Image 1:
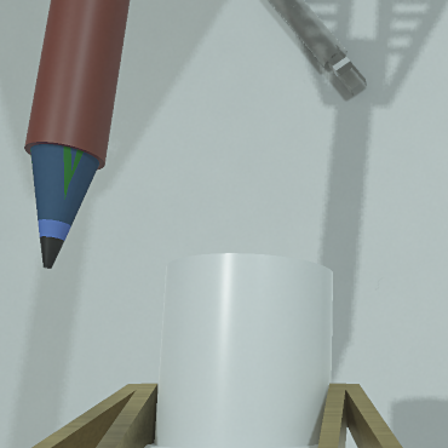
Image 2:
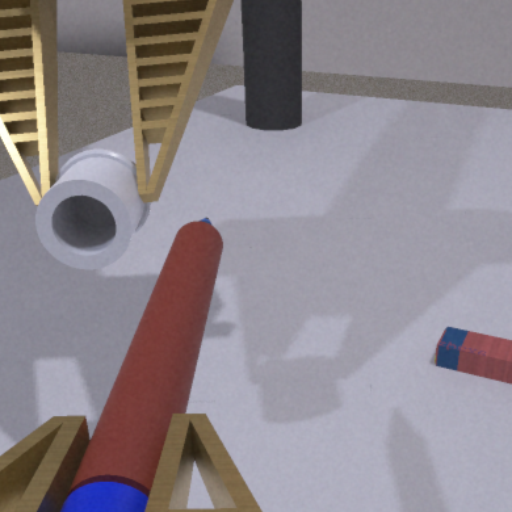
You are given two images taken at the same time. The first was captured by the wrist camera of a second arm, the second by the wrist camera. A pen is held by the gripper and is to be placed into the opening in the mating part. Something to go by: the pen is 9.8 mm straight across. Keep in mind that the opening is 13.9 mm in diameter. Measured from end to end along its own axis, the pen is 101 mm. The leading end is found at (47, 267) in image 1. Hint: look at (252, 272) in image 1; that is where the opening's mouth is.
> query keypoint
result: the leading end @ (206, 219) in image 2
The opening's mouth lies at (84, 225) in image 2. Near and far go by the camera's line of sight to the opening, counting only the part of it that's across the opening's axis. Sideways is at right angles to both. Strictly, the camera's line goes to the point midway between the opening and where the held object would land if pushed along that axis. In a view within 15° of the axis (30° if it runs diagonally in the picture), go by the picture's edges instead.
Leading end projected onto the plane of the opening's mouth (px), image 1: (46, 274)
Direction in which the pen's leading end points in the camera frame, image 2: [-0.01, -0.43, 0.90]
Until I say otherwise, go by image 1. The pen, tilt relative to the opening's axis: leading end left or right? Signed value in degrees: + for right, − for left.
-3
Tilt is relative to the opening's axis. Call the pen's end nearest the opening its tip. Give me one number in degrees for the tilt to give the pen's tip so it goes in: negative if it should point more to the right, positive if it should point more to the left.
-3°
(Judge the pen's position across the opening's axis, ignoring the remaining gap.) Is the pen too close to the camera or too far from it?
Too far
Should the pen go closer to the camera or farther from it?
Closer
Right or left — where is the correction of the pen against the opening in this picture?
Right
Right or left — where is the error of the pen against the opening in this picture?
Left
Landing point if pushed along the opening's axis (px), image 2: (206, 218)
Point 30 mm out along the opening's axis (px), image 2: (49, 278)
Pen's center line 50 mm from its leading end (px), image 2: (173, 323)
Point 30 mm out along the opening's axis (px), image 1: (260, 58)
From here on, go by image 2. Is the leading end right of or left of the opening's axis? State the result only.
Right
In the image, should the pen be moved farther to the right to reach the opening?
No
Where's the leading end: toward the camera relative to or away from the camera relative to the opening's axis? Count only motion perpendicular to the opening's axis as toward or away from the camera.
Toward
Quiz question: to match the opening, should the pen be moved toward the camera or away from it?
Away from it
